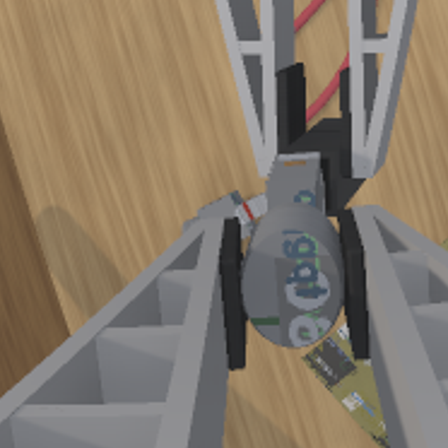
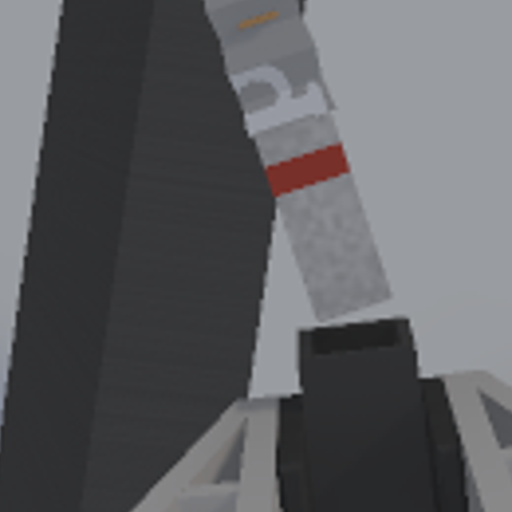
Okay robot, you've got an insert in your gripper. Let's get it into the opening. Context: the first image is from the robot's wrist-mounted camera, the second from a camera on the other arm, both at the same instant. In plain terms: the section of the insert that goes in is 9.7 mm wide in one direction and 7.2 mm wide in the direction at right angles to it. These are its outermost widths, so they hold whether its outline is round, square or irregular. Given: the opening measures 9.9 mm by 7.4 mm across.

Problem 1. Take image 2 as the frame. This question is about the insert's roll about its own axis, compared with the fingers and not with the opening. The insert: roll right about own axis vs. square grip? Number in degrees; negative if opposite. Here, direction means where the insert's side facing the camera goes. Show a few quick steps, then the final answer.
Across its tip, its midline runs from (316, 312) to (386, 288)
Square in the fingers, that would run from (316, 312) to (386, 288)
So it's rolled about 0°
Final answer: 0
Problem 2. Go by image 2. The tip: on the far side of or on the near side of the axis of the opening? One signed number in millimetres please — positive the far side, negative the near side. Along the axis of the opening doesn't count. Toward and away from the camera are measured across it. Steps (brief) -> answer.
Image 2: tip at (351, 300), opening at (354, 337)
Image 1: tip at (305, 199), opening at (309, 184)
Let g be the gap along the axis, d the offset away from image 2's camera, and s the offset to the right in image 2
s ≈ 0.1 mm
In image 2 it looks 3.5 mm out along the axis: 0.98 g + 0.22 d = 3.5
In image 1 it looks 1.4 mm across the axis (right is positive): 0.69 d - 0.72 s = 1.4
Solving: g = 3.1 mm, d = 2.1 mm
Final answer: 2.1
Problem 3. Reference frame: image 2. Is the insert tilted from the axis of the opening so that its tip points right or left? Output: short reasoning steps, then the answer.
Tip at (351, 300)
20 mm back along its center line: (283, 98)
If it were straight, that would be at (325, 88)
The difference has a component of 43.0 px left
At about 10.93 px/mm, that's 43.0 / 10.93 = 3.9 mm
Its rear end leans asin(3.9 / 20) = 11° that way, so its tip points right
Final answer: right
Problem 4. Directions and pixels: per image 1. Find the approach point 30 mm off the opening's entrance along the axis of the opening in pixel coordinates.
(269, 226)
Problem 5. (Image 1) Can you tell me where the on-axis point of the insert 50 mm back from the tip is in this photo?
(294, 272)
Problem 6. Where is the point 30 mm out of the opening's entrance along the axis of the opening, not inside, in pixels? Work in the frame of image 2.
(314, 14)
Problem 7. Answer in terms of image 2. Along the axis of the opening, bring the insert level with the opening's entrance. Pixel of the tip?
(355, 332)
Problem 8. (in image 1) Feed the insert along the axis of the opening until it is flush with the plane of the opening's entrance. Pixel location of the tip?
(309, 195)
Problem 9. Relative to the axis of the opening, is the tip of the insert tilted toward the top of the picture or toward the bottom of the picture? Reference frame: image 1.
down
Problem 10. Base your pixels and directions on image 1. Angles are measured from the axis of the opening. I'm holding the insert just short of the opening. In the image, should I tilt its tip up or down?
Up
